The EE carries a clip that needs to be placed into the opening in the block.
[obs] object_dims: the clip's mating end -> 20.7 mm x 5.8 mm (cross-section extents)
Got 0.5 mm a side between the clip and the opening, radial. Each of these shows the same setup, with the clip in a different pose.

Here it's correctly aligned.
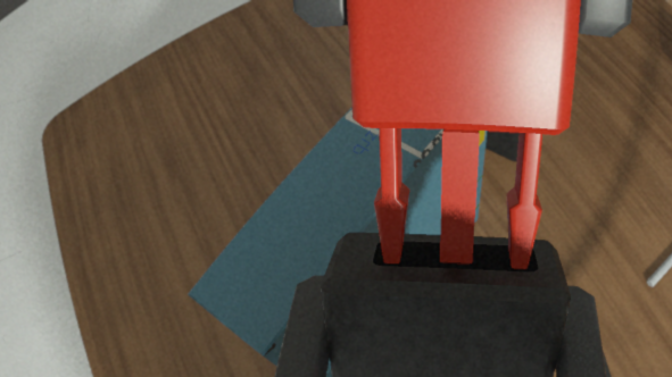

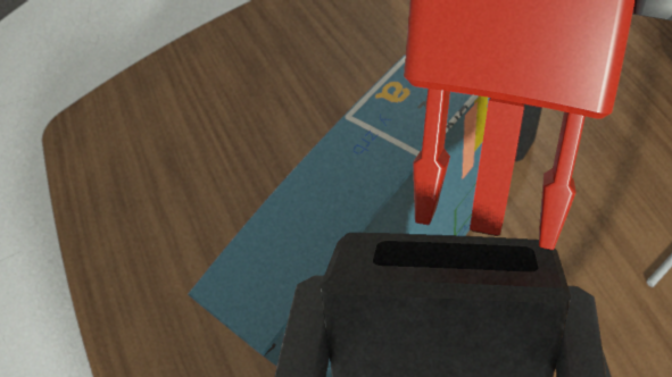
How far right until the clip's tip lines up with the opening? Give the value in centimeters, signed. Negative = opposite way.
-0.4
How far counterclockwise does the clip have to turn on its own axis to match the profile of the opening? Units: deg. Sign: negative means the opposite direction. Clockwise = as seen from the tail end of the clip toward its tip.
8
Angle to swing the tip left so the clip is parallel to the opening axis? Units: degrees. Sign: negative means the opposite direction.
-5

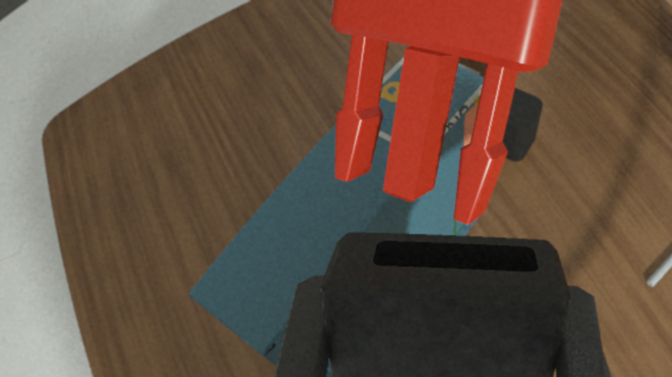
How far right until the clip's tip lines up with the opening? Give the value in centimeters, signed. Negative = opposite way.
0.6
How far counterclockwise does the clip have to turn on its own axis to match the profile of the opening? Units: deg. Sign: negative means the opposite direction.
24
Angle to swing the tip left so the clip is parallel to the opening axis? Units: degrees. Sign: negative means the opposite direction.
-10

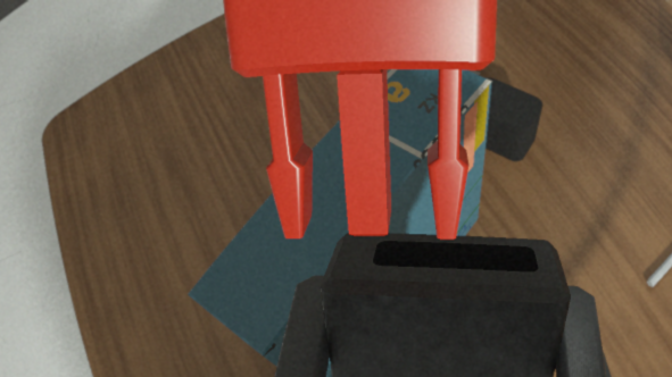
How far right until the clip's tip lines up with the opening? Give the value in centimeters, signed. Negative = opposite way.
1.0
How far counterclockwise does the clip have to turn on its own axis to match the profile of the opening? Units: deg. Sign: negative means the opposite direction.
-2
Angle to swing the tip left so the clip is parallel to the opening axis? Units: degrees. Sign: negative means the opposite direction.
0

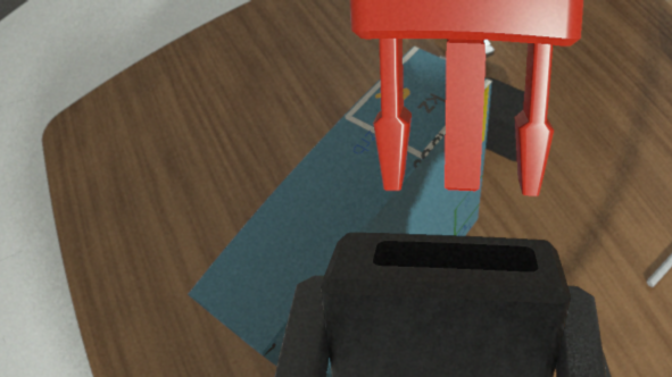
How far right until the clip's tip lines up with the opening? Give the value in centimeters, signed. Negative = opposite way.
0.0
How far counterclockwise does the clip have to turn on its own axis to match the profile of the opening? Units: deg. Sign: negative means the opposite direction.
0
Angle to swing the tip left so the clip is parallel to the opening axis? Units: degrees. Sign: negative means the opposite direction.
0

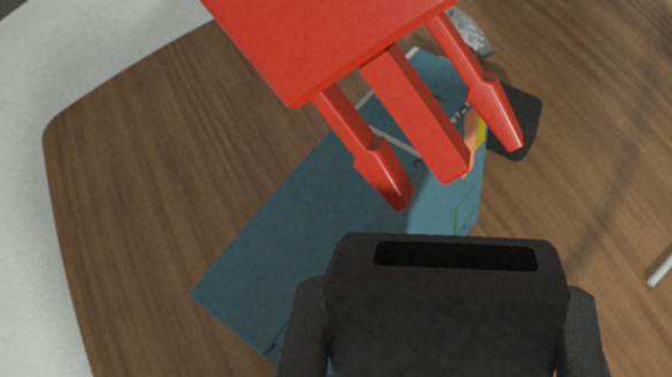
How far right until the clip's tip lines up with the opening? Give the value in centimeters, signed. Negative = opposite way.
0.0
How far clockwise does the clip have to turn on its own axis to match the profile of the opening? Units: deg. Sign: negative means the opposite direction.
-4
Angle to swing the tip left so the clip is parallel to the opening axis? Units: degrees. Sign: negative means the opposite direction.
34

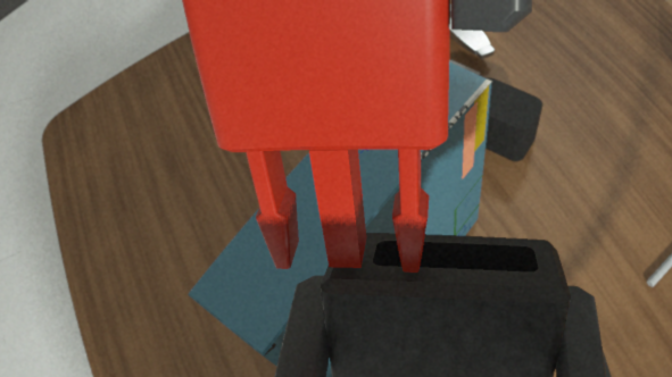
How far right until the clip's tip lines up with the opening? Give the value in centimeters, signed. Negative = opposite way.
1.4
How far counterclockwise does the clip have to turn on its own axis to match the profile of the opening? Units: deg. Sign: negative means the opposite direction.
-1

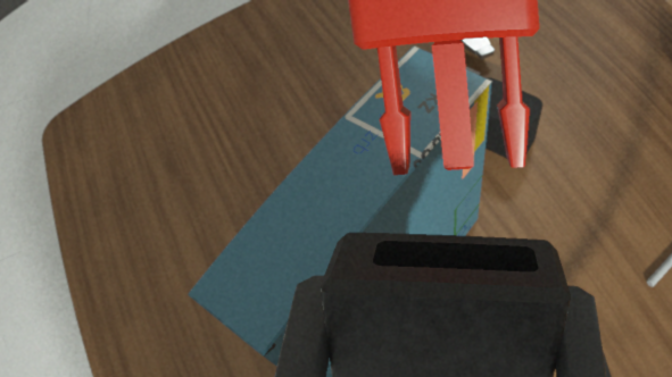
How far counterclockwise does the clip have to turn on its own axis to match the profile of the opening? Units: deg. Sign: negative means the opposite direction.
-1
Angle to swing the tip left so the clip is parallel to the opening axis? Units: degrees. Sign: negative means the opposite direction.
6
